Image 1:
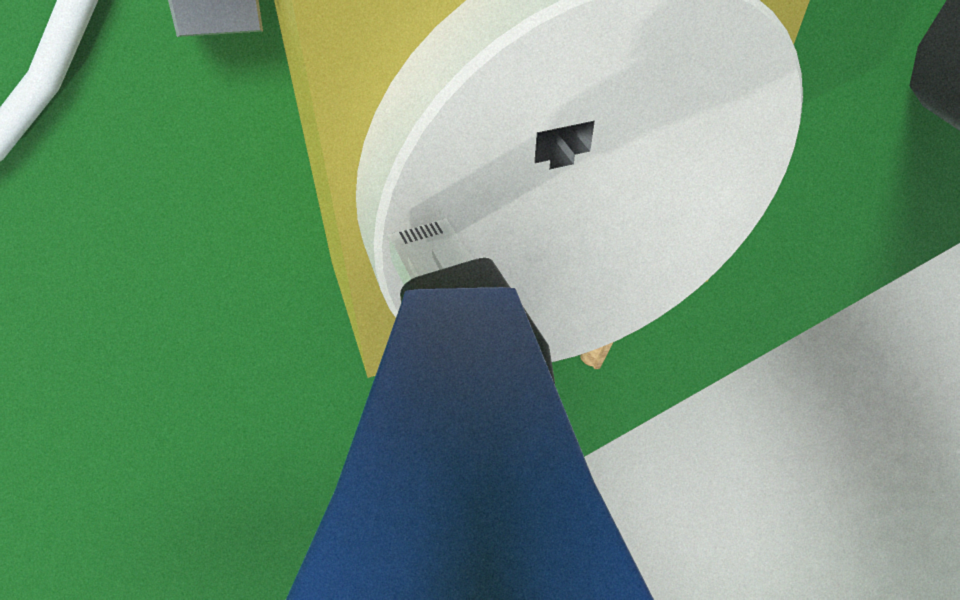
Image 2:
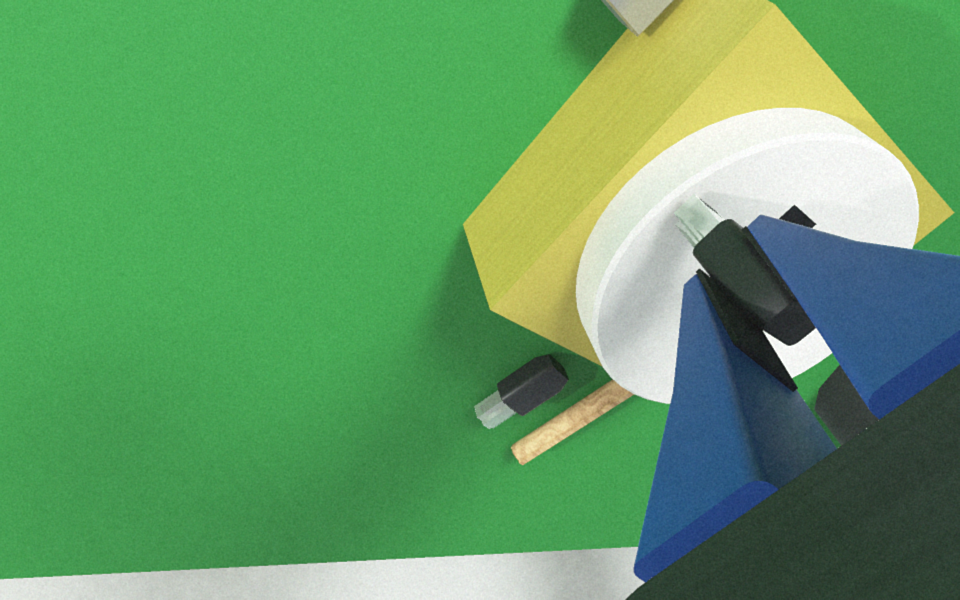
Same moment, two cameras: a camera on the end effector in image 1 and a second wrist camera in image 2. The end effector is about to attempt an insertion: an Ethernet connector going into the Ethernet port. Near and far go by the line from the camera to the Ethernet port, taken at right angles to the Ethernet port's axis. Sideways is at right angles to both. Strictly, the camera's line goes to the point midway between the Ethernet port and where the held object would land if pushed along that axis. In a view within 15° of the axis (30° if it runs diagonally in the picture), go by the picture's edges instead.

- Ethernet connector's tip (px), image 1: (418, 238)
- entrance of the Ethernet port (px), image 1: (564, 142)
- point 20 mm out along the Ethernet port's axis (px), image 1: (614, 205)
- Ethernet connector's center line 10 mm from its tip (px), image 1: (437, 272)
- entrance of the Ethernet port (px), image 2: (795, 223)
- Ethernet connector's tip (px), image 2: (696, 212)
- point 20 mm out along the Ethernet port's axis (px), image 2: (839, 267)
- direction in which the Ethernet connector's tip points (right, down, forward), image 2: [-0.24, -0.65, 0.72]
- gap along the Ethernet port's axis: 2.2 mm
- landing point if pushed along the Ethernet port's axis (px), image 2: (692, 208)
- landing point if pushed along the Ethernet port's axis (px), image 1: (414, 231)
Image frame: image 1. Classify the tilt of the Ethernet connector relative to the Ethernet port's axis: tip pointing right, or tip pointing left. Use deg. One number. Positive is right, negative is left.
-3
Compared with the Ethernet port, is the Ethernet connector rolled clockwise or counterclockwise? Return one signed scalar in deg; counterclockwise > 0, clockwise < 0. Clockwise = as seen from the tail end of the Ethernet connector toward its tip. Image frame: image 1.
0
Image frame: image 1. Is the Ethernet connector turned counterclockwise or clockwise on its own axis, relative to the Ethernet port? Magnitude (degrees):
0 degrees
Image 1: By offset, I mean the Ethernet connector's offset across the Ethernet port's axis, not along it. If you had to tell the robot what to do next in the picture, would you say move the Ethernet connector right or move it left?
I'd say move it right.
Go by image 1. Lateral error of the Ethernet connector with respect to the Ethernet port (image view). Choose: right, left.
Left
